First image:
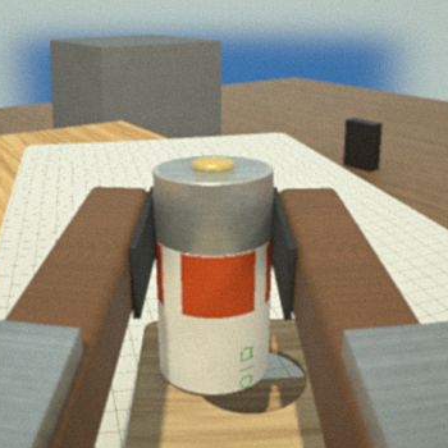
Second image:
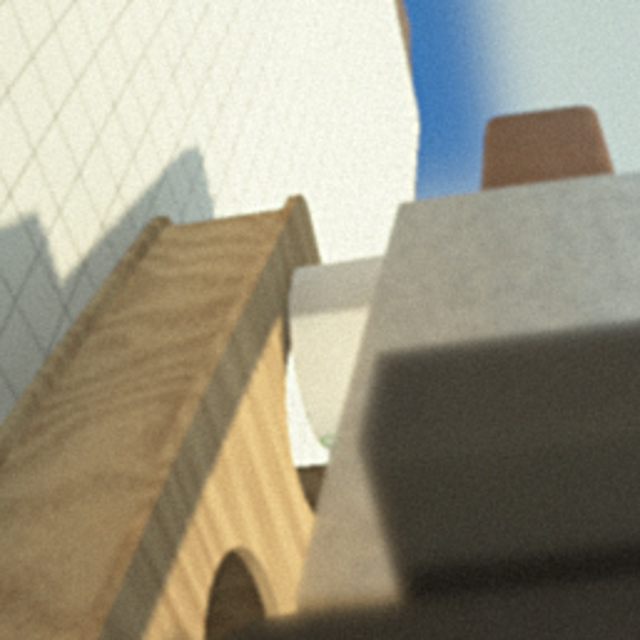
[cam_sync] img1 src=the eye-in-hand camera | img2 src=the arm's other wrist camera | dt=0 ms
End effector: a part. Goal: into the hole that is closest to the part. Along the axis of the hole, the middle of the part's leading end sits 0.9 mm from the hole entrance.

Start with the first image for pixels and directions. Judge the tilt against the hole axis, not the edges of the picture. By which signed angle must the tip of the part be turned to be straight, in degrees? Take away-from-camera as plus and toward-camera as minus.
+3°
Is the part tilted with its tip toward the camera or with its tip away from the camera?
It's tilted 3° with its tip toward the camera.
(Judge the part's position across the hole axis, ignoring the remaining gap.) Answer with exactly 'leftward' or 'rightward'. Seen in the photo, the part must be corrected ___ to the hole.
rightward
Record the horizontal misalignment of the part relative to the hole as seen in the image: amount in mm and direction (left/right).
8.7 mm left
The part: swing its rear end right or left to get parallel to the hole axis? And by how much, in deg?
right, 1°
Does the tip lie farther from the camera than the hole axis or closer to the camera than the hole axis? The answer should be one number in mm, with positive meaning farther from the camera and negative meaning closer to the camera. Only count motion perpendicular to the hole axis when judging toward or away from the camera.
3.8
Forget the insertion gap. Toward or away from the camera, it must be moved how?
Toward the camera
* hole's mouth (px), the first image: [250, 377]
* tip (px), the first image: [214, 364]
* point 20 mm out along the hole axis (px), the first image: [253, 308]
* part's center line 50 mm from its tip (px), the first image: [213, 167]
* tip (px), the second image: [312, 359]
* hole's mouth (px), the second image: [315, 427]
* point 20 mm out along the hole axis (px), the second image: [455, 411]
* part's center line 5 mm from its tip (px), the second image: [346, 354]
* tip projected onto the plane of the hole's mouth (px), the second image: [306, 360]
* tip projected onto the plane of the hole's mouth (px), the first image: [213, 366]
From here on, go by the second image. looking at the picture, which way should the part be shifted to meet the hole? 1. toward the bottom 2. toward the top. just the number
1
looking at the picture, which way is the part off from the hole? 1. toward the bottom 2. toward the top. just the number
2
